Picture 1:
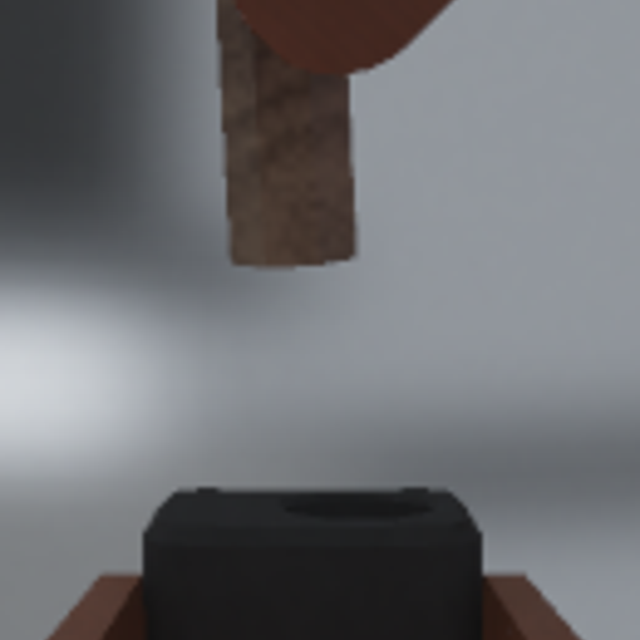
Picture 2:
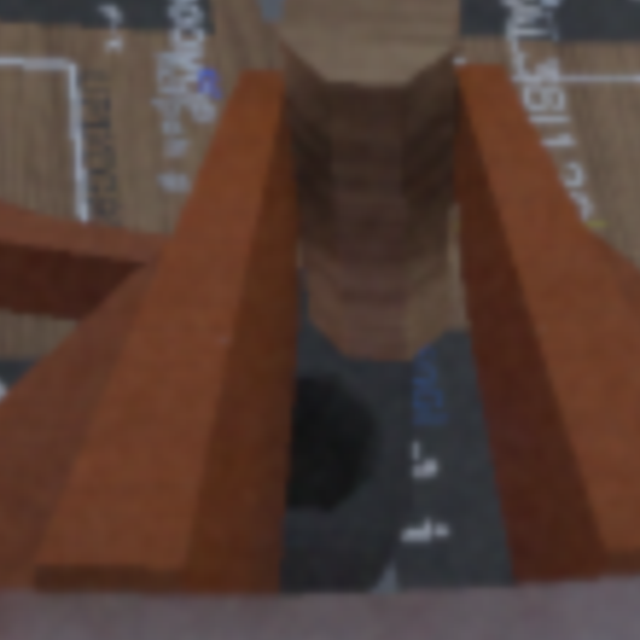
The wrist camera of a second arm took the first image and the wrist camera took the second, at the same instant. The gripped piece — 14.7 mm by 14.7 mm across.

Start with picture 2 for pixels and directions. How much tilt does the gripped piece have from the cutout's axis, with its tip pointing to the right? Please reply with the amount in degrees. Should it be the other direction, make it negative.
9
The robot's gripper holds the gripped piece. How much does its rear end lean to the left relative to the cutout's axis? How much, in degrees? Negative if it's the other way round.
9
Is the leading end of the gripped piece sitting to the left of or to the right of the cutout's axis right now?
Right
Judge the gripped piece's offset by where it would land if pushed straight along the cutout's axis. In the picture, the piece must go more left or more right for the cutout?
More left
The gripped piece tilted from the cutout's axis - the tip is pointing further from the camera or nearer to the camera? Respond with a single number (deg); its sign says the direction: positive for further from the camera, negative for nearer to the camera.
-1
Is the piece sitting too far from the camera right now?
Yes
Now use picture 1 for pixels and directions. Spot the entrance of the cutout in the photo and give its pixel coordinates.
[359, 504]
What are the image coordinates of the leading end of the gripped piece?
[295, 257]
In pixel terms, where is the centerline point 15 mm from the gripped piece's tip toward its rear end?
[287, 129]
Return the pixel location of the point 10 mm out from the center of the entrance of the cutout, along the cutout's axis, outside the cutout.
[359, 418]
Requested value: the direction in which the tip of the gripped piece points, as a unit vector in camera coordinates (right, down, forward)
[0.05, 1.00, 0.06]
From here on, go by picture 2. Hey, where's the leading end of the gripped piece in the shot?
[381, 299]
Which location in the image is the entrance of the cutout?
[304, 440]
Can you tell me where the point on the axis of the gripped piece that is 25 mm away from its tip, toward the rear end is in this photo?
[376, 183]
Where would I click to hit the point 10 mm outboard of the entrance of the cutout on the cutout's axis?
[311, 413]
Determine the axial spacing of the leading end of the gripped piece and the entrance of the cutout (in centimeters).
2.84
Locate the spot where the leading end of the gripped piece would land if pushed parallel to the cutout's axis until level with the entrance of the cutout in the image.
[352, 388]
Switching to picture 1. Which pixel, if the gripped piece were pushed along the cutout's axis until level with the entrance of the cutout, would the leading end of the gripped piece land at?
[295, 496]
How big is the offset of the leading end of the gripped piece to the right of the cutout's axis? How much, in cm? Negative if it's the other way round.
-0.74
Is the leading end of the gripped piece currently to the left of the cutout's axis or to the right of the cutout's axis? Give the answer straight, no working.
Left
